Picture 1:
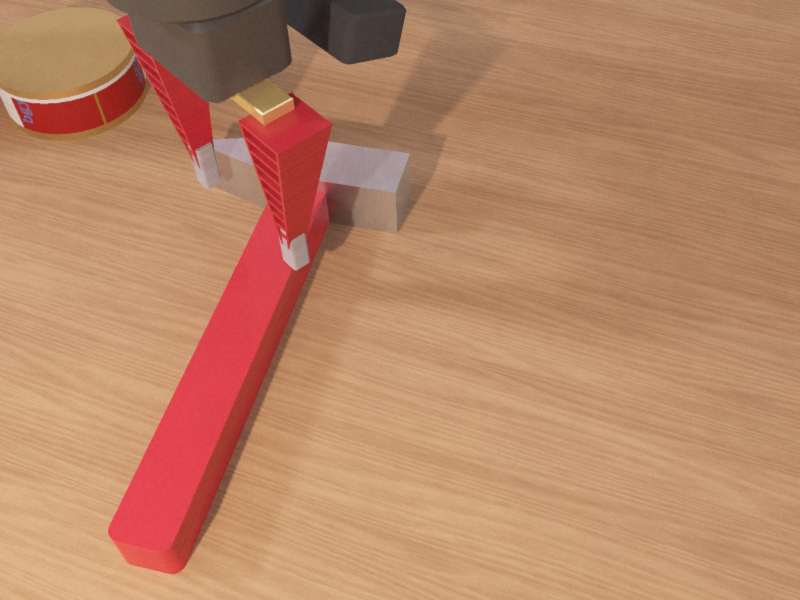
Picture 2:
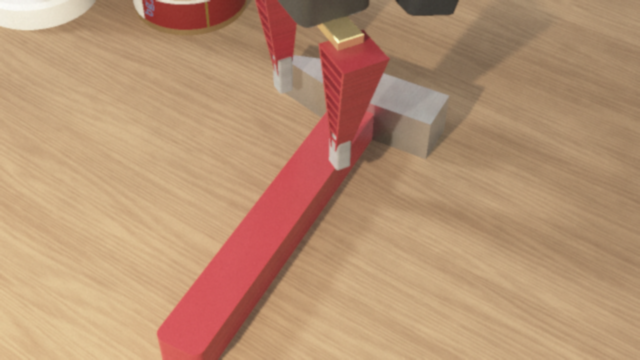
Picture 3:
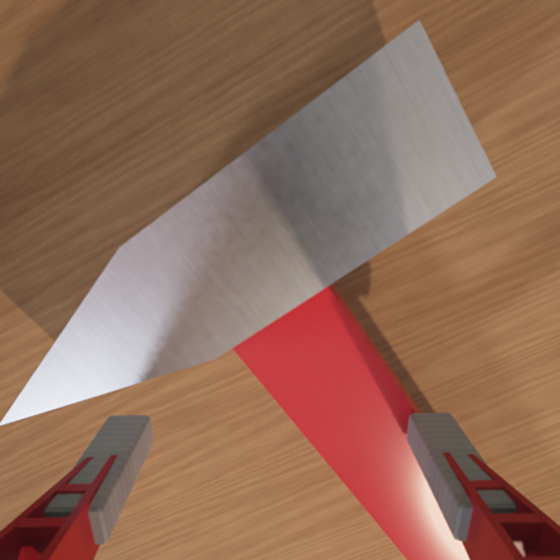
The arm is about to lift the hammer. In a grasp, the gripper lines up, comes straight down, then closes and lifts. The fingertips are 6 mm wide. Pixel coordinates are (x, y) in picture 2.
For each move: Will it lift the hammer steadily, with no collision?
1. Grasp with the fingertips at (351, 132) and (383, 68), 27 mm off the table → Yes
